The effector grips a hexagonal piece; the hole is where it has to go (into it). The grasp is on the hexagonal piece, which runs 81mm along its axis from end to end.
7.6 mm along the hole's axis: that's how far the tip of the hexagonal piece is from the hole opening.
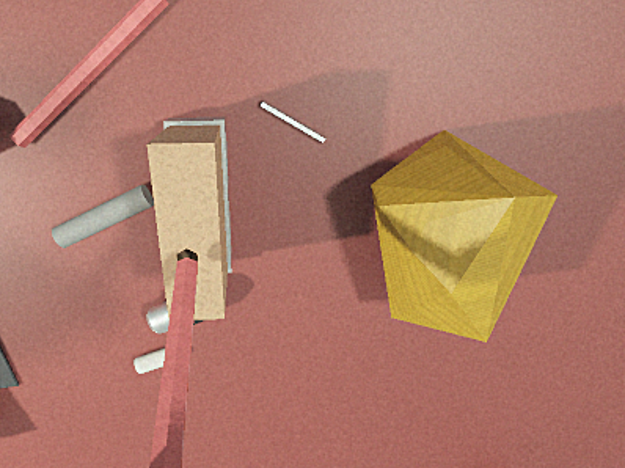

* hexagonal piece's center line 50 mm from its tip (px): (172, 409)
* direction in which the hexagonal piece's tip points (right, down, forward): [-0.04, -0.70, 0.72]
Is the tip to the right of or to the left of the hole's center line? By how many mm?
right, 0.6 mm
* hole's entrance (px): (187, 259)
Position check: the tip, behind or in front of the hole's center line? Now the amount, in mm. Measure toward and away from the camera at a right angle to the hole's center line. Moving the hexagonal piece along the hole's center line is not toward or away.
in front, 1.3 mm
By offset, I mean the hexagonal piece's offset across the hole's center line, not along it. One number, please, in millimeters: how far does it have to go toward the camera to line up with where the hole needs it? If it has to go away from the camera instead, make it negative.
-1.3 mm
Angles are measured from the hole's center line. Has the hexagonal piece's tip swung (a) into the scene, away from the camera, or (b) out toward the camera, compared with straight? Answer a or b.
b
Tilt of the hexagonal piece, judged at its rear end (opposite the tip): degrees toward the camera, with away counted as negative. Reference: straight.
-17°
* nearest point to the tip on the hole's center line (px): (184, 269)
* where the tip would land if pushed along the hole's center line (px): (190, 256)
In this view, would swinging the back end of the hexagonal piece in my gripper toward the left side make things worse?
No
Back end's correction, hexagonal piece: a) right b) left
b
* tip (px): (187, 266)
